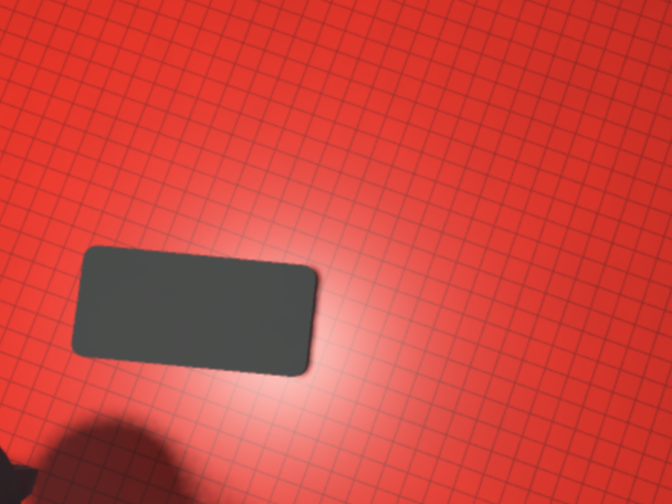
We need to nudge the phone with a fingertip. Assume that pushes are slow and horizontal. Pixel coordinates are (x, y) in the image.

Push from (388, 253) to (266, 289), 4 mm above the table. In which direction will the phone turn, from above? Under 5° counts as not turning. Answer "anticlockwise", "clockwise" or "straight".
straight
